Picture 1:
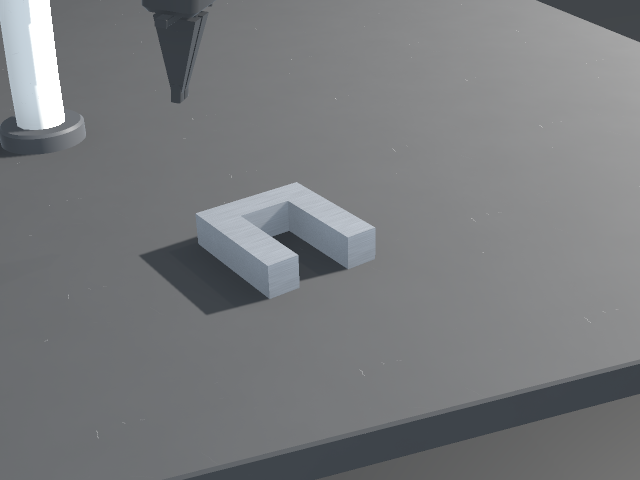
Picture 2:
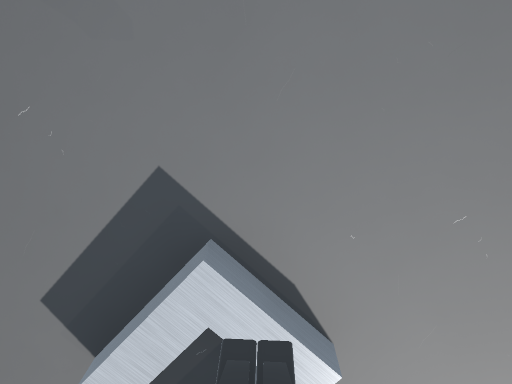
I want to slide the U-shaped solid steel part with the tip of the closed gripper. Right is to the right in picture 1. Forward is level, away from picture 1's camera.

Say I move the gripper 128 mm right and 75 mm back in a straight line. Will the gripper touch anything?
No.
